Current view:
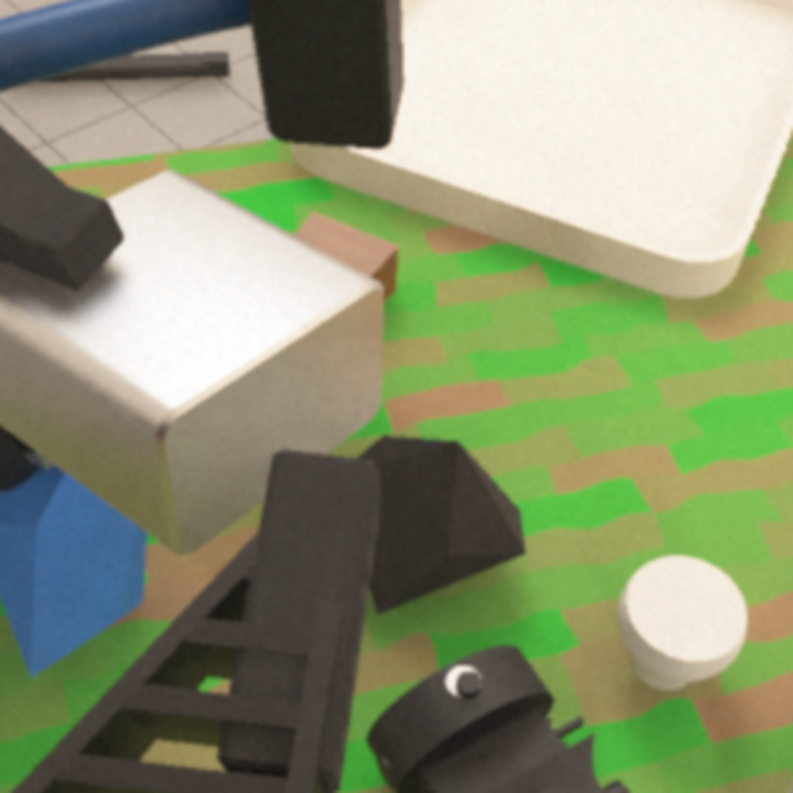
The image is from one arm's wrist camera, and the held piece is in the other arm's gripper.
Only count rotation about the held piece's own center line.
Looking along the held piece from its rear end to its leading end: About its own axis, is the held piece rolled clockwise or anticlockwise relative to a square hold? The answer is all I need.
Anticlockwise
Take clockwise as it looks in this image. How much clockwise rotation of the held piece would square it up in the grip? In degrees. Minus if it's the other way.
-15.1
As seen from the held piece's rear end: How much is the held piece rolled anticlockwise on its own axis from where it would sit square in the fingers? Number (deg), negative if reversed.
+15.1
